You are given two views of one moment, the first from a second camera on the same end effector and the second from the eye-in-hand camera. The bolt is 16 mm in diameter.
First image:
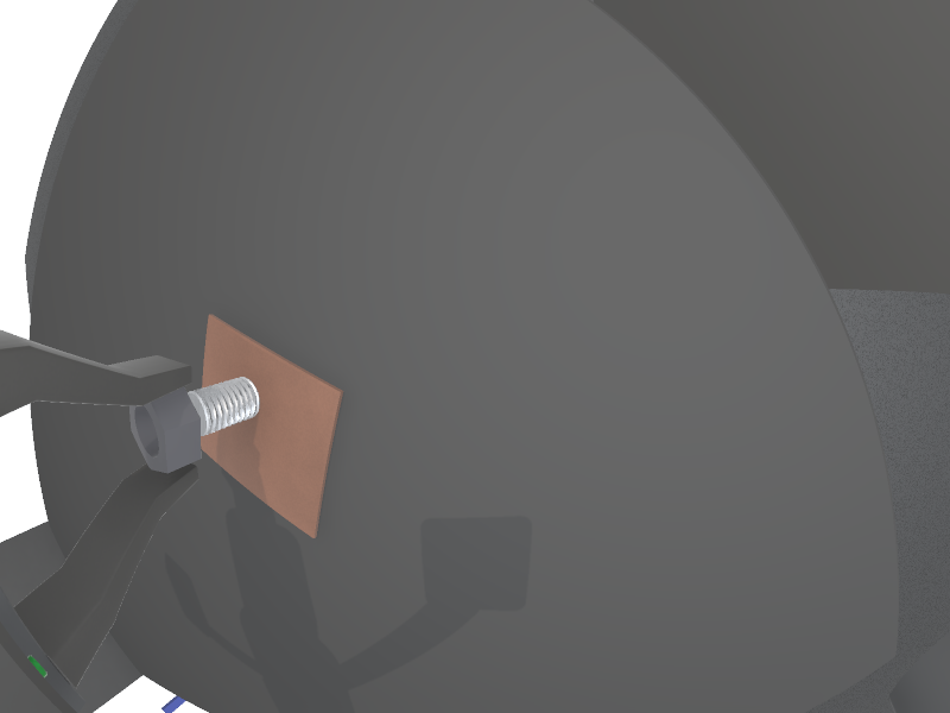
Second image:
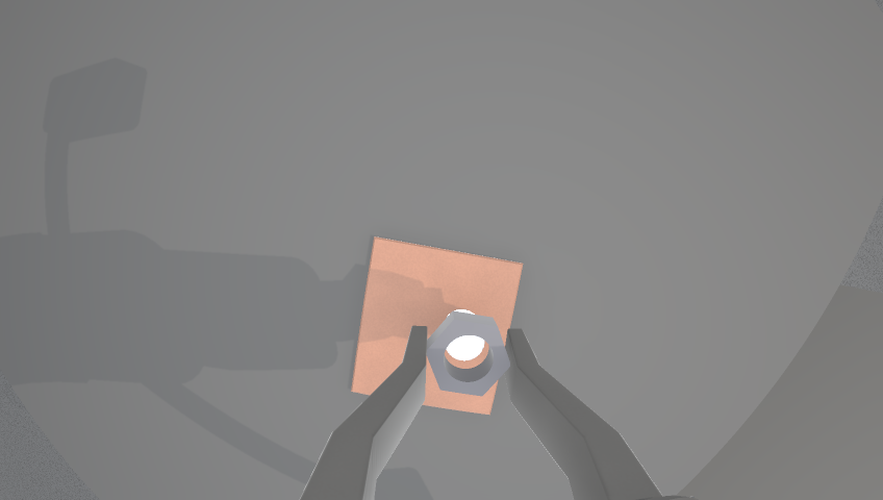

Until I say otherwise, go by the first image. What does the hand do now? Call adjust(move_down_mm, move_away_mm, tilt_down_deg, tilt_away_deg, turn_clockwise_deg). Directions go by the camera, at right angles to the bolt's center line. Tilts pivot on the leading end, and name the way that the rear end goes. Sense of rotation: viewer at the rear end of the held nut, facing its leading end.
adjust(0.0, 0.2, 0, 0, 0)
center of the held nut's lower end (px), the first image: (180, 419)
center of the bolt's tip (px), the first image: (194, 414)
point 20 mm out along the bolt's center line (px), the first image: (145, 431)
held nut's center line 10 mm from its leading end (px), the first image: (155, 427)
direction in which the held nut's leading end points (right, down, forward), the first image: [0.30, -0.16, 0.94]
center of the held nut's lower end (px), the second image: (466, 347)
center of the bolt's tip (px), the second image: (464, 342)
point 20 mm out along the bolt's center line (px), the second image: (468, 358)
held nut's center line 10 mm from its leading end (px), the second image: (467, 355)
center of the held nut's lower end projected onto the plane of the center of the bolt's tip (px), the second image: (465, 342)
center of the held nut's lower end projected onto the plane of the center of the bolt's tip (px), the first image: (194, 414)

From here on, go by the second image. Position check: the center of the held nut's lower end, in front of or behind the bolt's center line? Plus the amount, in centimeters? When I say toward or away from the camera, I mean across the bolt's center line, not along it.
0.02 cm behind
